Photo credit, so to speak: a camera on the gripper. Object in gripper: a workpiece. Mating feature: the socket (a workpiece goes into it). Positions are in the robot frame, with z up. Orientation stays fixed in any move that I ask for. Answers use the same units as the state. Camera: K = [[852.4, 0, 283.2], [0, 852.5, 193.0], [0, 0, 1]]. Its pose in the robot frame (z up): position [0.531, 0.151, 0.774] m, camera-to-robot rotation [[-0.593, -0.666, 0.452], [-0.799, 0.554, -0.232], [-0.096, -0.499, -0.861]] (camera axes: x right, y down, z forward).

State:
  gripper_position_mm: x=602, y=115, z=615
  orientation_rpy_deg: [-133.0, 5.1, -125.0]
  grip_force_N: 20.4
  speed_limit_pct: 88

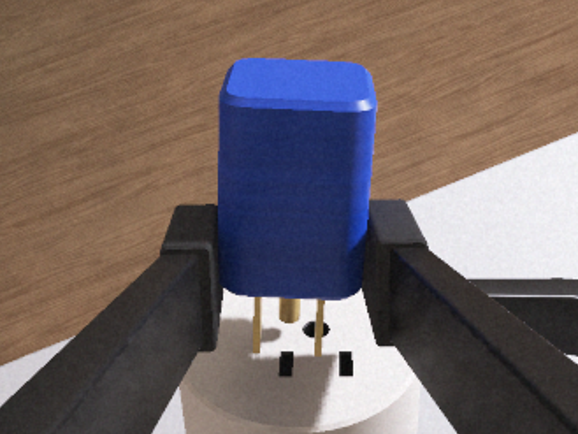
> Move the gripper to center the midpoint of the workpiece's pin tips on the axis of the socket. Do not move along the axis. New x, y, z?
x=599, y=110, z=615
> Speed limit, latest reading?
88%
